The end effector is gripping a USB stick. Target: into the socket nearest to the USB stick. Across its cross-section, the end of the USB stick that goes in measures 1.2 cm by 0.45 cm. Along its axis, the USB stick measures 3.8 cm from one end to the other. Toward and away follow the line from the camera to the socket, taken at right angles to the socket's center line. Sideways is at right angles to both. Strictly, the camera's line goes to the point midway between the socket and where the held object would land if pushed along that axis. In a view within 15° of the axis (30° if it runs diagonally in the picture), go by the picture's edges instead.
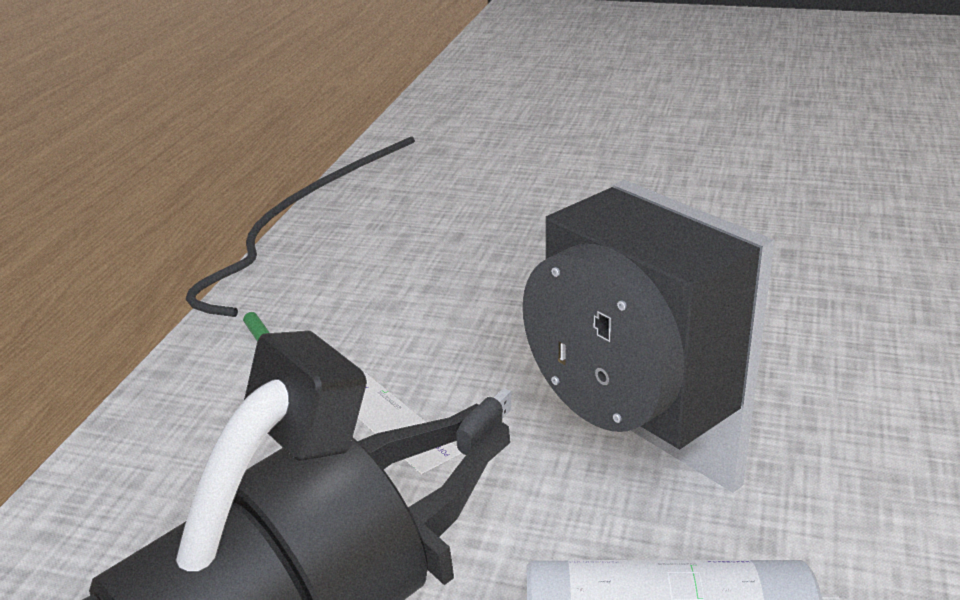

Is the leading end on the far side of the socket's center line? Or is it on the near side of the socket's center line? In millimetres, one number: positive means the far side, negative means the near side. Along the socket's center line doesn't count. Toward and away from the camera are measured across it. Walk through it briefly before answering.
Leading end at (507, 399), socket at (561, 353)
Gap along the axis ≈ 42.5 mm
Pushed straight in, it lands at (570, 364)
Its miss has a component of 2.2 px to the near side
Scale that way ≈ 1.17 px/mm
Offset = 2.2 / 1.17 = 1.9 mm
=> -1.9
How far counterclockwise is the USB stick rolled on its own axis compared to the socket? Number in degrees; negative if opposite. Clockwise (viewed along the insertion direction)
-3
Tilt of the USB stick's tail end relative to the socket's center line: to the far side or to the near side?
near side
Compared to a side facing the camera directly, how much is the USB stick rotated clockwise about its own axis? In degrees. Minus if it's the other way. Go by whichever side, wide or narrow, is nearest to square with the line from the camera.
-33
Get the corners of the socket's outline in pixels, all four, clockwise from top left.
(558, 340), (565, 344), (565, 365), (558, 361)
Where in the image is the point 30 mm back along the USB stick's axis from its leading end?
(473, 433)
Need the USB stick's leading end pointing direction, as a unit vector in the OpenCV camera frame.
[0.55, -0.46, 0.70]
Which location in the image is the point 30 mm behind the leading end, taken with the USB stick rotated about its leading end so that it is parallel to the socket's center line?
(459, 425)
